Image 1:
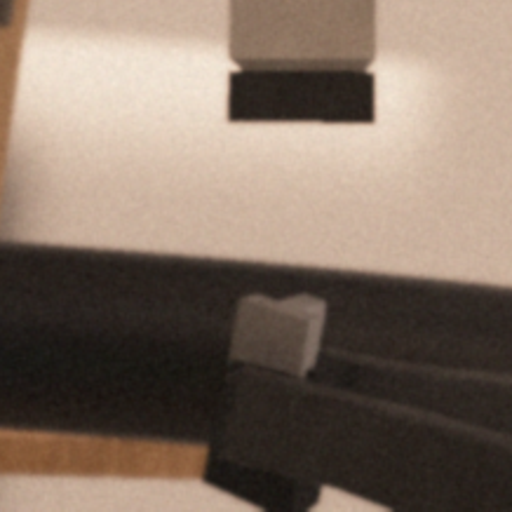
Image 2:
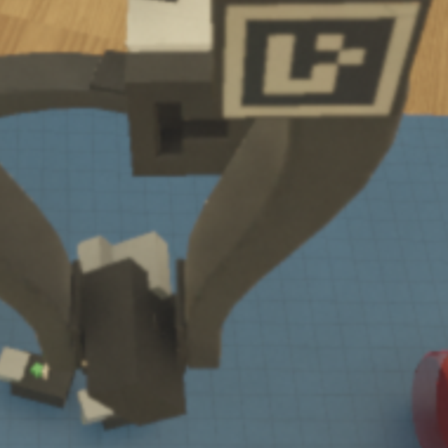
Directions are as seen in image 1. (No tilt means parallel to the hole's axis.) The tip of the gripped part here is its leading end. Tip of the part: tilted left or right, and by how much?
Right by 10°
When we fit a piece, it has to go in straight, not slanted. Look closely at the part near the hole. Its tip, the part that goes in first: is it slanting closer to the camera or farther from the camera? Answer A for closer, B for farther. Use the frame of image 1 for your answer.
A
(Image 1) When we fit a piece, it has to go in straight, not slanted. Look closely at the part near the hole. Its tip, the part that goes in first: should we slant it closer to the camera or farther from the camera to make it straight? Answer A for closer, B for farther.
B
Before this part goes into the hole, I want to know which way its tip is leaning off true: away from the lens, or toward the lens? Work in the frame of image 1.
Toward the lens
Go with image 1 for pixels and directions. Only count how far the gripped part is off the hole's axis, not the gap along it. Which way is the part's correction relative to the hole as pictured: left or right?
Right
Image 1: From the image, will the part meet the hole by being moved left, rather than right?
No
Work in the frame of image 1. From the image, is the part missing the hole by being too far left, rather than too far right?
Yes
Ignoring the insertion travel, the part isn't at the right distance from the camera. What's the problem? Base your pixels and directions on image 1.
It's too close to the camera.
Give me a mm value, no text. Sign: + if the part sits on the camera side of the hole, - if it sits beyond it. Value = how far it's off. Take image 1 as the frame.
10.4
